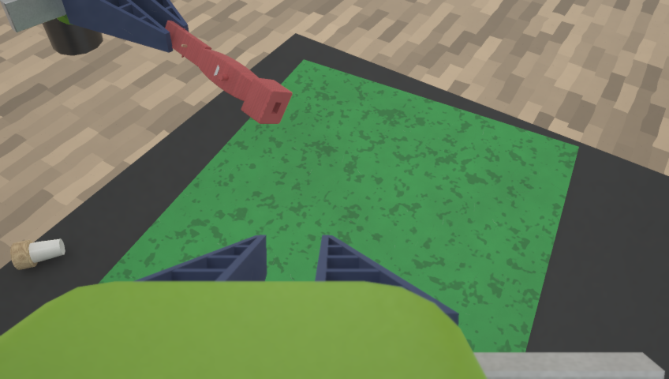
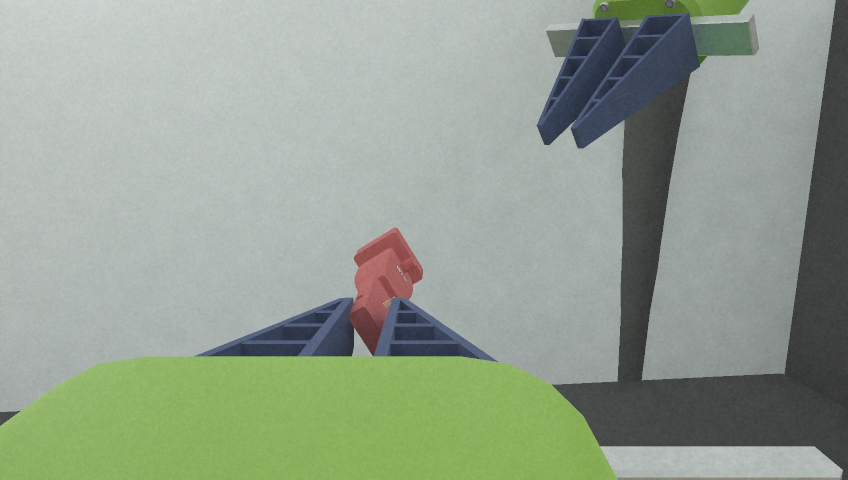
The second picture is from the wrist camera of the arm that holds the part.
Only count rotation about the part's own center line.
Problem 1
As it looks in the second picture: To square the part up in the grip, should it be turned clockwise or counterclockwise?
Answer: Clockwise
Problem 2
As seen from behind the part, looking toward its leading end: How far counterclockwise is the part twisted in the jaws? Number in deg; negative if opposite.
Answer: 32
